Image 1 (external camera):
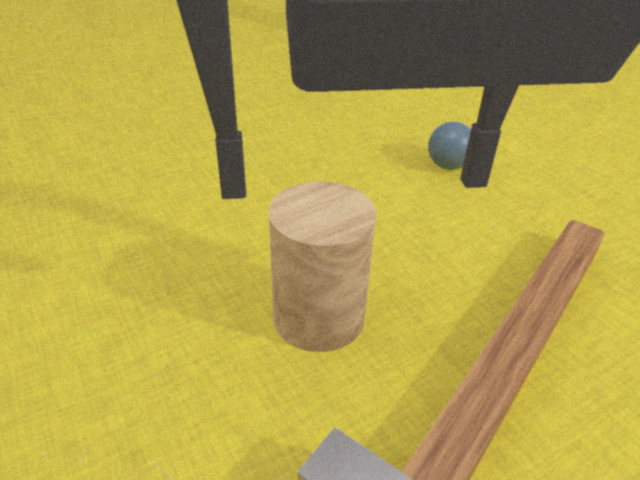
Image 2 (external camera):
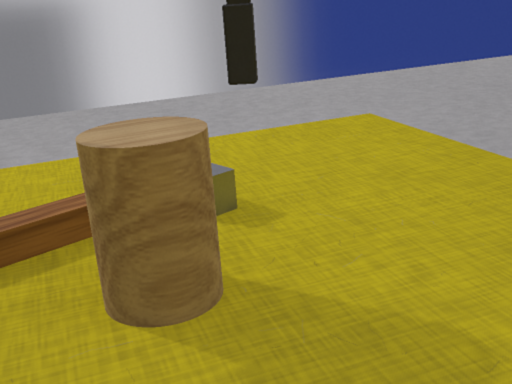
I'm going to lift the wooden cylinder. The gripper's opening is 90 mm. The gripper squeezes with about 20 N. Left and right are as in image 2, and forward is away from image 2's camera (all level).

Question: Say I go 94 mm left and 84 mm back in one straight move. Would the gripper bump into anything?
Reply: No.
